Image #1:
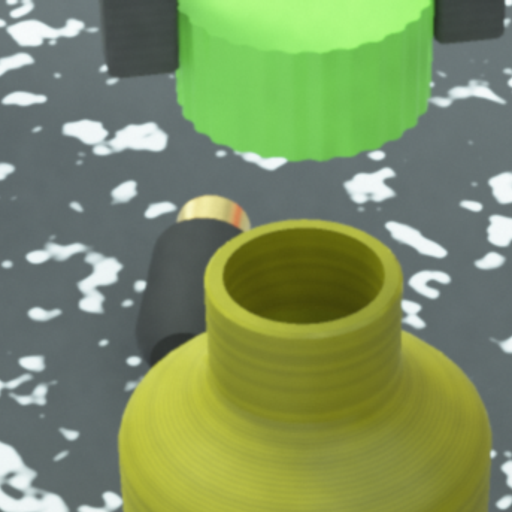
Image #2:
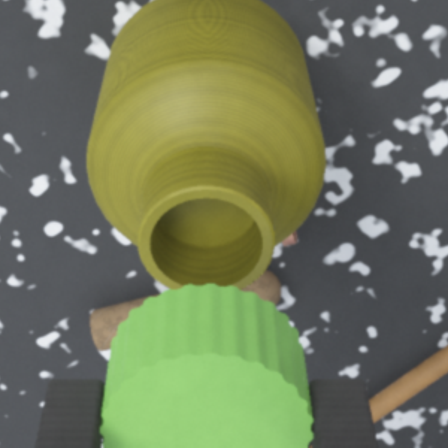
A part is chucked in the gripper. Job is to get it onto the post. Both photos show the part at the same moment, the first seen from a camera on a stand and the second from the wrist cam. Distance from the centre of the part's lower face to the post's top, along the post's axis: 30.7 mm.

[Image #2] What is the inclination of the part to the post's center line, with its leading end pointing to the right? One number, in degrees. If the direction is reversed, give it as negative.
0

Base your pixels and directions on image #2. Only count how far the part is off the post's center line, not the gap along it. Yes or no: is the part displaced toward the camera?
No

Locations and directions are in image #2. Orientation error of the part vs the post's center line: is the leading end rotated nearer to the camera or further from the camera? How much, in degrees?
0°

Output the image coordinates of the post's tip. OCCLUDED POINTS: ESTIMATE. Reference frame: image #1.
(303, 274)

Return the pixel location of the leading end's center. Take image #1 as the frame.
(303, 91)

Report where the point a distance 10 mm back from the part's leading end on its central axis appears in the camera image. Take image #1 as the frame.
(303, 24)

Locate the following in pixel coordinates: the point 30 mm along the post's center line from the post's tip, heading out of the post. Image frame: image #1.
(301, 91)

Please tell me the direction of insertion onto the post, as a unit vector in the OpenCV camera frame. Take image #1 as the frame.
[0.01, 0.76, 0.65]

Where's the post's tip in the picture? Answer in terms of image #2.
(206, 245)

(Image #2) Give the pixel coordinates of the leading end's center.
(206, 360)

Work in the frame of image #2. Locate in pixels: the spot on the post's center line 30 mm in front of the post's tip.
(206, 352)

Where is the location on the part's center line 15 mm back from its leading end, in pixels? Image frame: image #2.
(206, 430)

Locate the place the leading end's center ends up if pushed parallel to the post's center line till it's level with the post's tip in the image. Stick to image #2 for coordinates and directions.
(206, 249)

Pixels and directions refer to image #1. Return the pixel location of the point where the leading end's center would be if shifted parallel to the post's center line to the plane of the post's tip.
(305, 278)

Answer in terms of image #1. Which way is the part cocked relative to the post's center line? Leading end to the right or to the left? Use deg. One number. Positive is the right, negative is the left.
0

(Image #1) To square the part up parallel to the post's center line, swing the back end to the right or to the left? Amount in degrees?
0°
